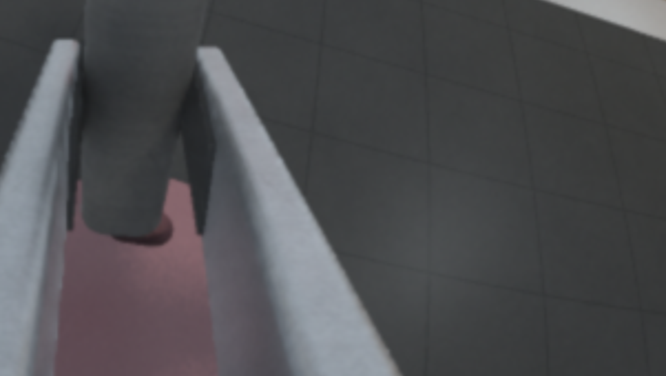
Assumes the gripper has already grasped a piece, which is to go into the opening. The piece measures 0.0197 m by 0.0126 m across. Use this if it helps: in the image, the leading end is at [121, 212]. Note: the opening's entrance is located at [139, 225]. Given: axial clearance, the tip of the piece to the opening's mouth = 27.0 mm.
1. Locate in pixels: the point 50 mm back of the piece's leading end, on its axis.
[135, 94]

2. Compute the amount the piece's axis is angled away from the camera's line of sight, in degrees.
27 degrees

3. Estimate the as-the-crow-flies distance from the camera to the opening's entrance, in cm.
21.4 cm

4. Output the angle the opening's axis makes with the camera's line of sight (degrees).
31 degrees

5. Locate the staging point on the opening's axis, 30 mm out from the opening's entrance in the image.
[158, 168]

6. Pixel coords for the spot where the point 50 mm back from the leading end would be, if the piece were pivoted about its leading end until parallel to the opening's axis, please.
[159, 83]

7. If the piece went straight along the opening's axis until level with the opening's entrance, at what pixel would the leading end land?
[107, 260]

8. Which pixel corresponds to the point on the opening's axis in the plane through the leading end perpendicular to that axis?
[156, 175]

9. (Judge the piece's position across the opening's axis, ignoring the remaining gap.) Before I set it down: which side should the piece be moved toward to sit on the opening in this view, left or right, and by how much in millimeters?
Right, 5 millimeters

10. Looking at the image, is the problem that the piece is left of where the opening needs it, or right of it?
It's left of it.

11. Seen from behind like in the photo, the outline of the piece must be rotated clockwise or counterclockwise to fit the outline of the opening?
clockwise

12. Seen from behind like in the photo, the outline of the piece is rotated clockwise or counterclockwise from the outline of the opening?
counterclockwise

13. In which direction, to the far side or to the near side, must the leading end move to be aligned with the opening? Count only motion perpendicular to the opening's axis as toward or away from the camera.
Far side

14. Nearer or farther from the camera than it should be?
nearer

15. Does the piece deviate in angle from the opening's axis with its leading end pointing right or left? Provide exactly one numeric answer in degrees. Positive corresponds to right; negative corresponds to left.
4

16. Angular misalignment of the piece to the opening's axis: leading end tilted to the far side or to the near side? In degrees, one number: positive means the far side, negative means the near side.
5

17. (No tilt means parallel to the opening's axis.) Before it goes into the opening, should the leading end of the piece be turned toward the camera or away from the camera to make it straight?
toward
